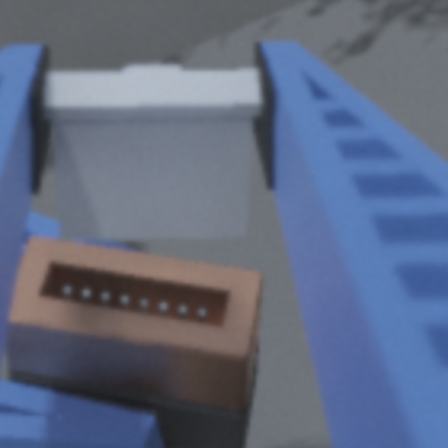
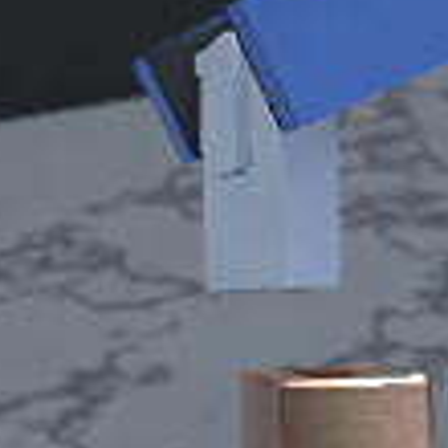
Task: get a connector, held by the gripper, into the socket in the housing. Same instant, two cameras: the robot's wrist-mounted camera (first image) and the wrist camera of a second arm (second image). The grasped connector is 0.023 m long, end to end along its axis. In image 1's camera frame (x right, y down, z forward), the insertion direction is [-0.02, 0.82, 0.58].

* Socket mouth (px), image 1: (134, 293)
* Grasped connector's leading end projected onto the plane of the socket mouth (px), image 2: (271, 374)
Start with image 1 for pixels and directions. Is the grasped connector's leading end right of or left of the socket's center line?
Right
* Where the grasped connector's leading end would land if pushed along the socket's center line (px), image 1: (153, 263)
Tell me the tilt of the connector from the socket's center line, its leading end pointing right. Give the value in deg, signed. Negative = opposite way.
0
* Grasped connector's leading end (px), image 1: (153, 224)
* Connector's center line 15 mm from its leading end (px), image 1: (152, 139)
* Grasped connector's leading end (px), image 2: (269, 291)
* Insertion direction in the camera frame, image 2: [0.03, 1.00, -0.01]
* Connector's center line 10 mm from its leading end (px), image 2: (266, 182)
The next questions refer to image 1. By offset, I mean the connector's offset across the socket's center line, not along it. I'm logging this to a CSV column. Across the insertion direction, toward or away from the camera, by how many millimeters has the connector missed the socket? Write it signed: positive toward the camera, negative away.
-4.5
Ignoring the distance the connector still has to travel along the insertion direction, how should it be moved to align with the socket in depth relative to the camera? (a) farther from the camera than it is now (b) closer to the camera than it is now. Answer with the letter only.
b
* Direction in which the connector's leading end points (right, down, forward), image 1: [-0.02, 0.82, 0.58]
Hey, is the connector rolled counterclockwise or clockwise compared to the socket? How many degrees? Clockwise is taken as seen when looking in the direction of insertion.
13° counterclockwise
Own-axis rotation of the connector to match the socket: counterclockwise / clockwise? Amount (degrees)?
13° clockwise
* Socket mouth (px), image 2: (326, 372)
